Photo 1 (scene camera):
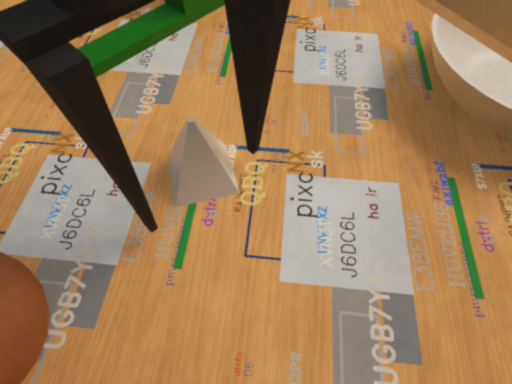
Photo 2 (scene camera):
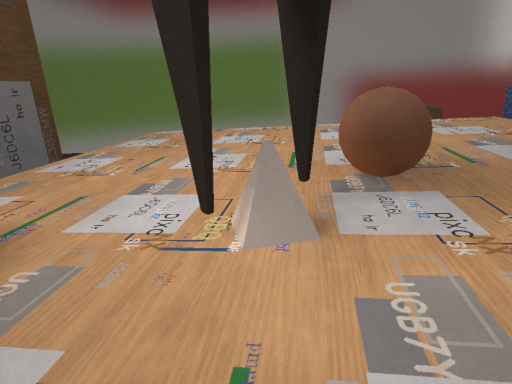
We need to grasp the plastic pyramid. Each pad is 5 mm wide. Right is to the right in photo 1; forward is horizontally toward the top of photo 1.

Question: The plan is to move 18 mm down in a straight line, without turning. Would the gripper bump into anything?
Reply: Yes.
